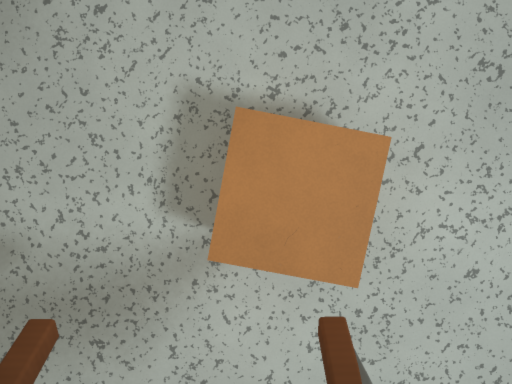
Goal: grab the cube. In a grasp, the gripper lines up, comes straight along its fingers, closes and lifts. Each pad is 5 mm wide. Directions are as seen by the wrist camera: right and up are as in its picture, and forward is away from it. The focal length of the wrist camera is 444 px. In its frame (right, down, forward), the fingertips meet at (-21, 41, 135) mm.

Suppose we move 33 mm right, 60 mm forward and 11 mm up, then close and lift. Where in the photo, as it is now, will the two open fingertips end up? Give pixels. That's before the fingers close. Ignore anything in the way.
(194, 259) and (374, 258)

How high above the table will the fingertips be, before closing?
13 mm

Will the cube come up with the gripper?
No
